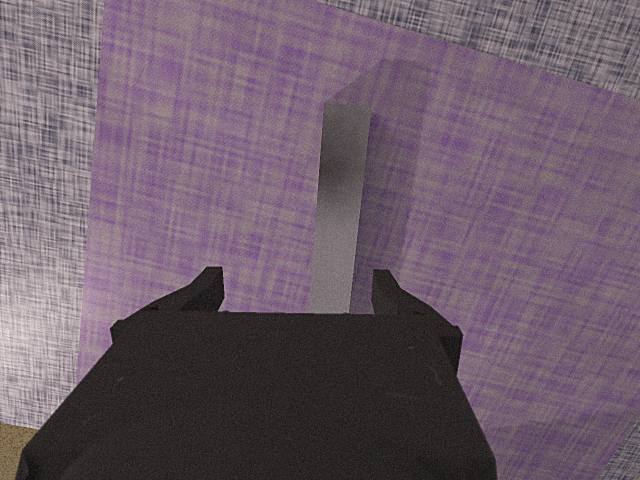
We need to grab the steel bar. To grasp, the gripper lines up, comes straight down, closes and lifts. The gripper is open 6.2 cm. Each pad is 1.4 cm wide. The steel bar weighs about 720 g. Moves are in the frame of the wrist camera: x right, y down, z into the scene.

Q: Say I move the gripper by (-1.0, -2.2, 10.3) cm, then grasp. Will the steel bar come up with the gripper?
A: No.

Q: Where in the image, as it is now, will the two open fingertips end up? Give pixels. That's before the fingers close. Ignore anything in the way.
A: (245, 233) and (337, 235)

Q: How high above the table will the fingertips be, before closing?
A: 0.3 cm

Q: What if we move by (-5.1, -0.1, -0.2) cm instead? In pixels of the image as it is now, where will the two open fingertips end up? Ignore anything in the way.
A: (99, 281) and (249, 283)

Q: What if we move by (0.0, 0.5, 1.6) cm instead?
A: (232, 288) and (367, 290)
